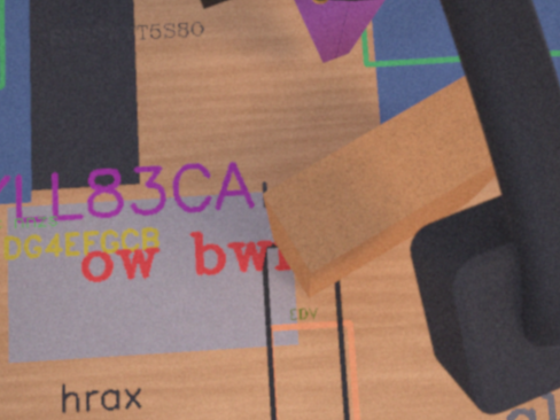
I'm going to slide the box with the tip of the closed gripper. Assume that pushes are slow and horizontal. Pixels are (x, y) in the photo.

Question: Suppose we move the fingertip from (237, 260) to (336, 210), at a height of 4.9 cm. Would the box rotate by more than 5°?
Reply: No
